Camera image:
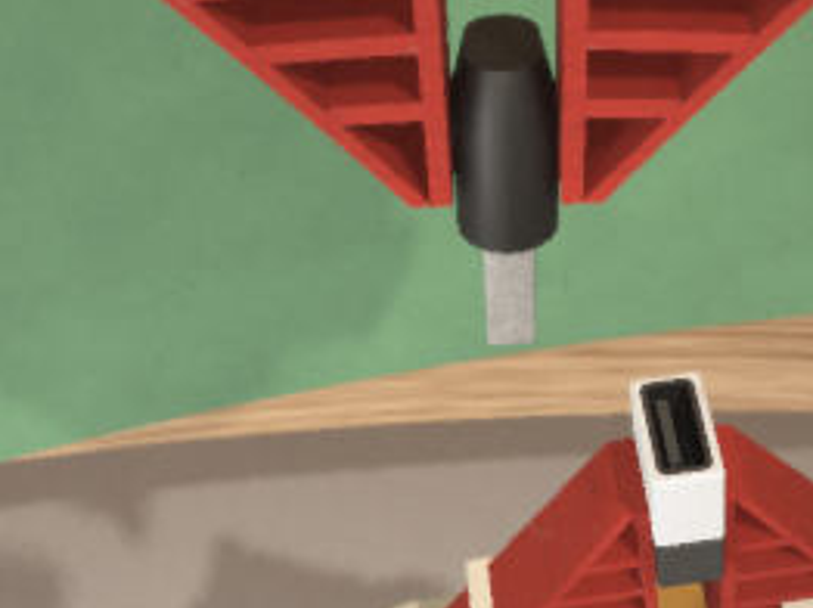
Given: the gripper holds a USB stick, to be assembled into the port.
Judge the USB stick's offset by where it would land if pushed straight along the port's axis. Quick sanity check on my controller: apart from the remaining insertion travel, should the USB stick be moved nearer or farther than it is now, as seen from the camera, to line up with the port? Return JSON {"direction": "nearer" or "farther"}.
{"direction": "farther"}
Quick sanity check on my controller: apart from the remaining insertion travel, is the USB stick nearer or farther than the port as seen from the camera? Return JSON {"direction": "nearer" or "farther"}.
{"direction": "nearer"}
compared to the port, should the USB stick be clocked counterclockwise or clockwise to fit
counterclockwise
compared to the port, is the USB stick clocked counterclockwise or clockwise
clockwise
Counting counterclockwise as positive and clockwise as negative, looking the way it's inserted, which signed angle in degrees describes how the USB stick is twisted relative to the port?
-4°
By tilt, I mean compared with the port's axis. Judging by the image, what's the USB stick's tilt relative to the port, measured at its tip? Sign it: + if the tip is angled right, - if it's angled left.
-7°
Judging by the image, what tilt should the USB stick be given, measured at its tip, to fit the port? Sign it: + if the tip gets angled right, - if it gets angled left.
7°
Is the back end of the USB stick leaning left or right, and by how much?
Right, 7°
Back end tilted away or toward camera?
away
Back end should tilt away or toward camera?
toward
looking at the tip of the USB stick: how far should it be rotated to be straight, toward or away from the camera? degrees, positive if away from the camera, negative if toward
+5°
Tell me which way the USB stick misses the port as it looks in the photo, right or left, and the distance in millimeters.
Left, 15.9 millimeters
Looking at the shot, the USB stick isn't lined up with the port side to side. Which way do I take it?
Right
